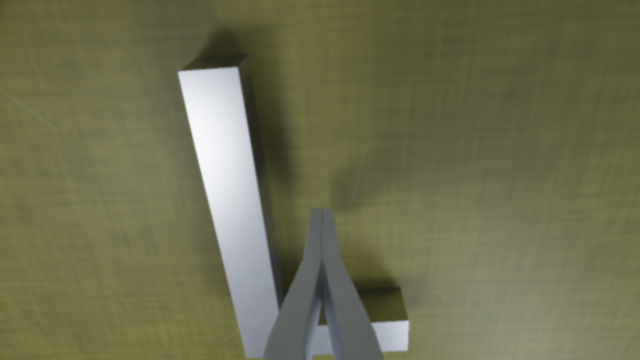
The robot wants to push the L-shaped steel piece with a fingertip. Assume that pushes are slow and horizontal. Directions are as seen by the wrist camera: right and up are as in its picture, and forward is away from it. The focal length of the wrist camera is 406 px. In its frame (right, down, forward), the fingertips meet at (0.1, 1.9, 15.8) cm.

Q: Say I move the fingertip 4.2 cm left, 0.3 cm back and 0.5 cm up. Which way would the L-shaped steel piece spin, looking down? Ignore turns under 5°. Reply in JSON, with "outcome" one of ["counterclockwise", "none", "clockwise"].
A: {"outcome": "counterclockwise"}

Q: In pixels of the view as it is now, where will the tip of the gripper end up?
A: (212, 216)

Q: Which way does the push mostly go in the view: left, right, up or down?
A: left

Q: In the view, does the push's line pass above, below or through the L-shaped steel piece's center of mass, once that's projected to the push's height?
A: Above it
